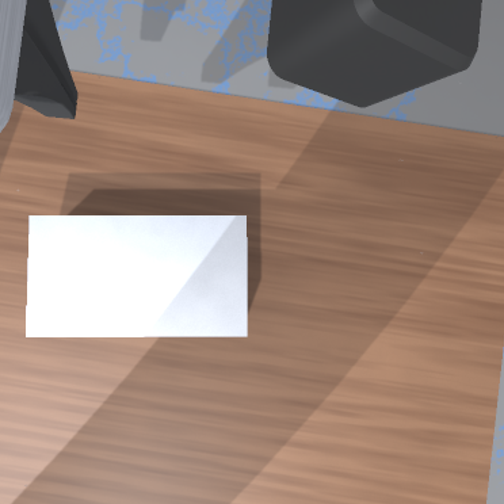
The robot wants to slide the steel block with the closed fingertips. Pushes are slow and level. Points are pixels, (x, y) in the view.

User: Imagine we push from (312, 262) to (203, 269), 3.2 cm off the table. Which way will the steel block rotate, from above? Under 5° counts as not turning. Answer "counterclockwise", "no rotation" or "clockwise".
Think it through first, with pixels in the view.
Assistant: In the view, it goes mostly left.
The center of mass is at (143, 275).
The push's line passes through the center of mass.
Pushing left, through the center of mass, slides it with almost no turn.
Answer: no rotation
